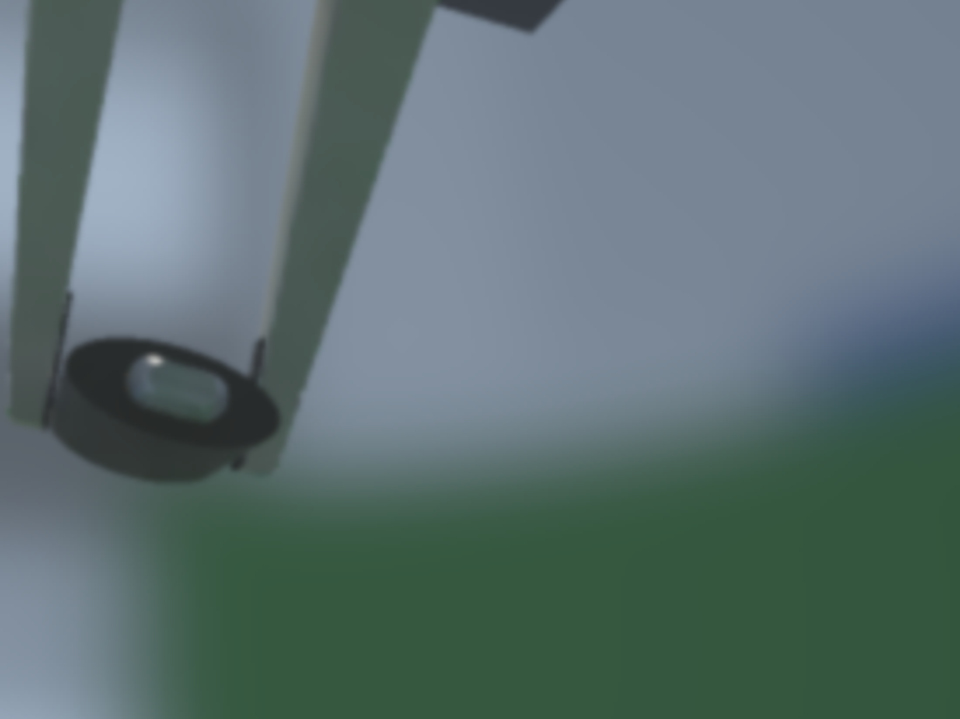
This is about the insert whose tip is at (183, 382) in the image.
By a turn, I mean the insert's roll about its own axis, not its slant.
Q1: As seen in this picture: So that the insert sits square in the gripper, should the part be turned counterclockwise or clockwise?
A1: counterclockwise
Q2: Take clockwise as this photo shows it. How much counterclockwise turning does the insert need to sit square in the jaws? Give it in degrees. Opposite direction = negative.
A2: 4
